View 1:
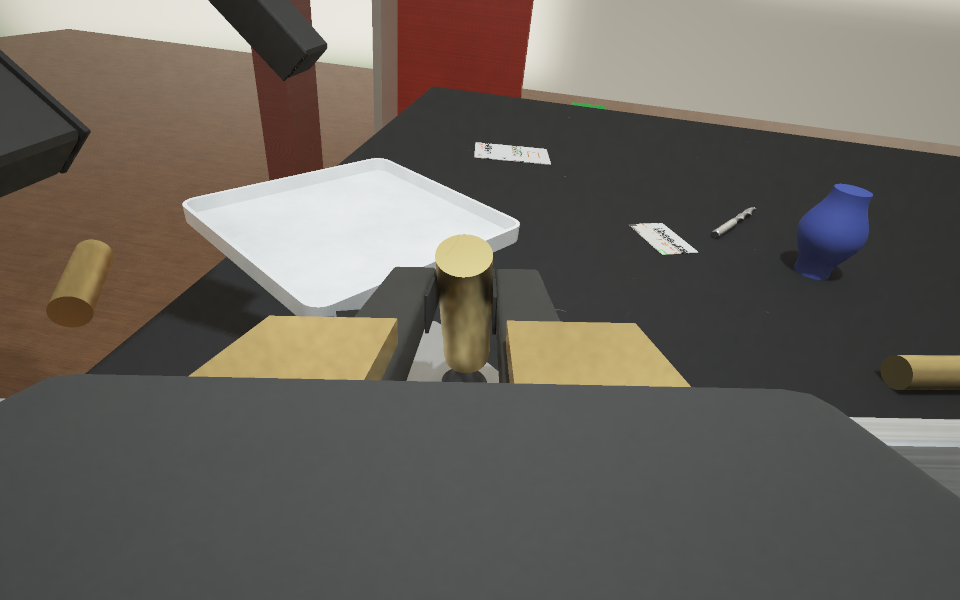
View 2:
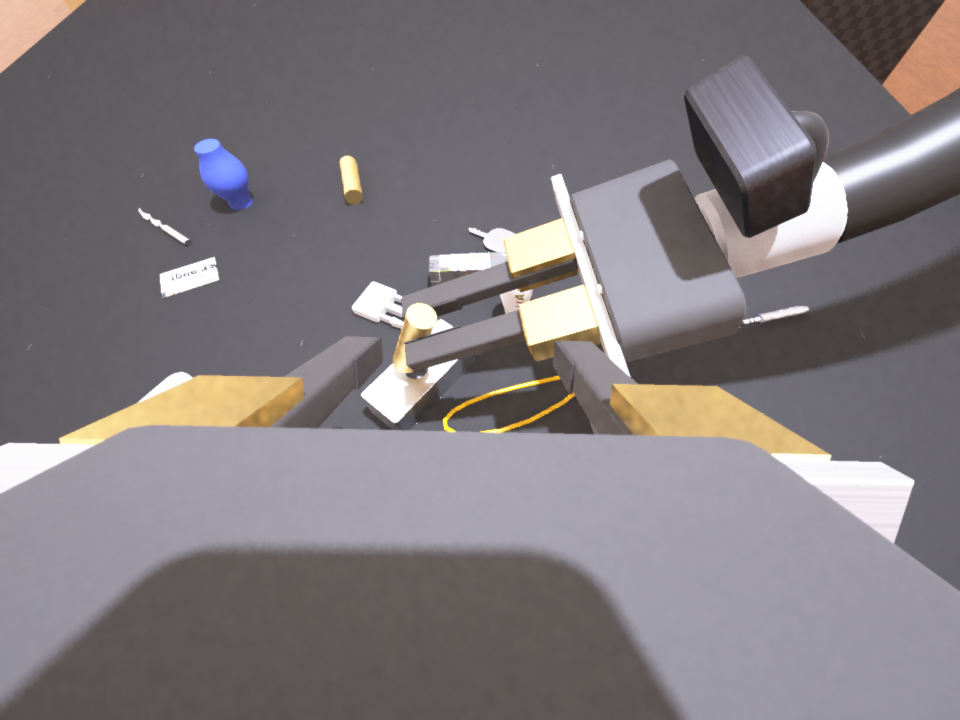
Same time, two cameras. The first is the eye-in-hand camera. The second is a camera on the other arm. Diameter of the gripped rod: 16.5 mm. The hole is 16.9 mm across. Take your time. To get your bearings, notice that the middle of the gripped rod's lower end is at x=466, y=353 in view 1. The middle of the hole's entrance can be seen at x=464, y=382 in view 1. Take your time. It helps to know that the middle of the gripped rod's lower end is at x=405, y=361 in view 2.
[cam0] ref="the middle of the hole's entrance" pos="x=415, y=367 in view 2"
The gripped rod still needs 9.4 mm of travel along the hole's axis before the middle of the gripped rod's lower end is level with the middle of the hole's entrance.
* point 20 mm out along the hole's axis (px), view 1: x=468, y=339
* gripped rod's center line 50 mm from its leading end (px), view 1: x=464, y=263
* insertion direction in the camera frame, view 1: [-0.09, 0.83, 0.55]
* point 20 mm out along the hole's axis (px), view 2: x=411, y=351
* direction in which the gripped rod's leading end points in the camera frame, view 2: [-0.31, 0.47, 0.83]
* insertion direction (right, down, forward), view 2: [0.02, 0.52, 0.86]
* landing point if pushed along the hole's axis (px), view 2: x=408, y=368
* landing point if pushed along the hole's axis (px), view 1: x=464, y=372
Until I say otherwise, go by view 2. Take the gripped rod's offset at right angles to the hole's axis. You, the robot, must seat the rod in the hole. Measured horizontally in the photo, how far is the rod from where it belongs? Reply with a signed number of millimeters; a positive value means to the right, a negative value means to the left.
-5 mm
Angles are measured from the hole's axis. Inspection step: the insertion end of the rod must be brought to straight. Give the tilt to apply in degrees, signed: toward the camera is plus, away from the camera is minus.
8.2°
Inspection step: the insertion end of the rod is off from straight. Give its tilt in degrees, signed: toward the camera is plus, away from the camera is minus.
-8.2°
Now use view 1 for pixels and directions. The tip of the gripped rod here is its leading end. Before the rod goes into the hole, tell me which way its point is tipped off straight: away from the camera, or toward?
Away
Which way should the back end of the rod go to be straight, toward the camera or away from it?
Away from the camera, by 19.0°.
